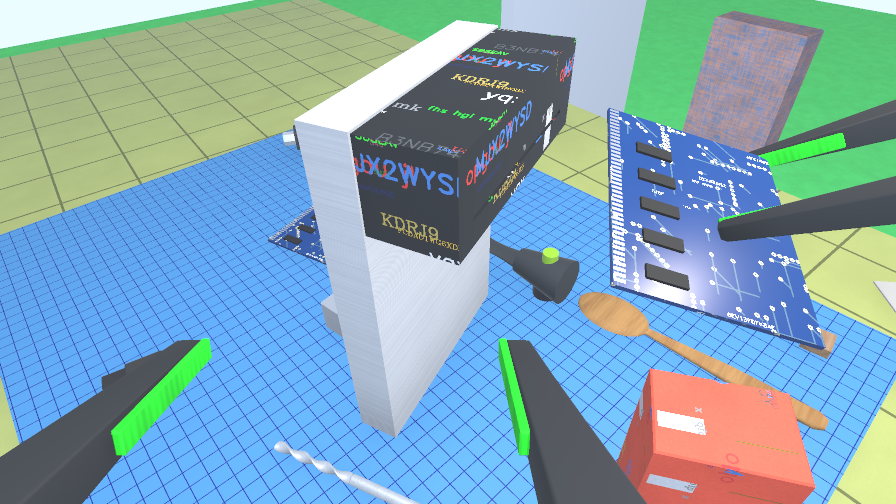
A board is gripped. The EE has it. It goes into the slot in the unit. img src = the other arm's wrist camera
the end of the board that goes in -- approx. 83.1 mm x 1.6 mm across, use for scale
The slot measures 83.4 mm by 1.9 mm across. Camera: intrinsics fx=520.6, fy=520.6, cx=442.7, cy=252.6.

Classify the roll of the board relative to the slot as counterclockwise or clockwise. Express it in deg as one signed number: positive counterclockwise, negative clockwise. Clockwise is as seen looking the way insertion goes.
8.2
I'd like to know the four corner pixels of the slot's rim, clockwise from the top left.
[559, 110], [558, 114], [475, 219], [475, 214]
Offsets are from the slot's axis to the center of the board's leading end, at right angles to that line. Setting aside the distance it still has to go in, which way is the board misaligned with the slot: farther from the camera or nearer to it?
Nearer
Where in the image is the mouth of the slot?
[523, 156]
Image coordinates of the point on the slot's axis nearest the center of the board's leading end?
[612, 176]
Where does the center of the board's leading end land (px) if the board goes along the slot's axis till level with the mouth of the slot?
[519, 163]
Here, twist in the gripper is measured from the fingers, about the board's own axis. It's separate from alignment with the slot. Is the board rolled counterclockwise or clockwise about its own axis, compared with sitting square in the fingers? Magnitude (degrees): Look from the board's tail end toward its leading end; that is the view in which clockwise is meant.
counterclockwise, 13.1°
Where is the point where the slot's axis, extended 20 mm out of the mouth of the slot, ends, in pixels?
[578, 169]
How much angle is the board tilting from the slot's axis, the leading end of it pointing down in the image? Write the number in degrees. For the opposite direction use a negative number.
-4.7
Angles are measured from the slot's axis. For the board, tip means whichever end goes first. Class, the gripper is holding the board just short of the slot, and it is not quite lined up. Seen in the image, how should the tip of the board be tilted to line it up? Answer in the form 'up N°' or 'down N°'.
down 4.7°
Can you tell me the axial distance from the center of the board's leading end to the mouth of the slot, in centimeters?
3.13 cm
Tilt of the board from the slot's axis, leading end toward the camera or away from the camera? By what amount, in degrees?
toward, 25.1°
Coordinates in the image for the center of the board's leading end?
[609, 183]
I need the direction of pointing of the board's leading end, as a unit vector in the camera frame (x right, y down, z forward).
[-0.96, -0.28, -0.06]
